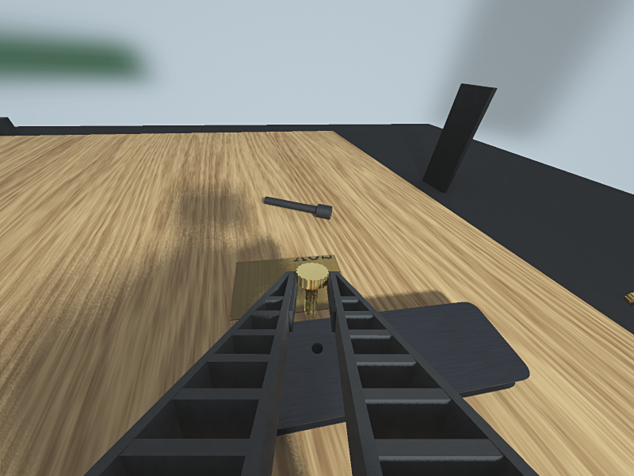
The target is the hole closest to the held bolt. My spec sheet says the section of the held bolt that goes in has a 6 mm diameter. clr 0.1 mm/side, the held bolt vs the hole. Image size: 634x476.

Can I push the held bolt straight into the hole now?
No. Tilt the held bolt's rear end 3° right and 14° towards the camera, pivoting on its tip. Move the held bolt 6.1 mm right and 2.6 mm towards the camera. Then push it straight in.
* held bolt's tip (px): (310, 310)
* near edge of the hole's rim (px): (316, 353)
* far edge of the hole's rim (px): (317, 342)
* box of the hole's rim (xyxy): [311, 342, 322, 353]
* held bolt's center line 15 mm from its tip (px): (311, 285)
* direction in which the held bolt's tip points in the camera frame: [-0.05, 0.91, 0.42]
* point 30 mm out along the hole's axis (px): (322, 318)
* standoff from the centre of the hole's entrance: 30.5 mm
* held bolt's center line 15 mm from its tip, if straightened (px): (312, 291)
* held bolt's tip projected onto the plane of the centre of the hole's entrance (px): (307, 341)
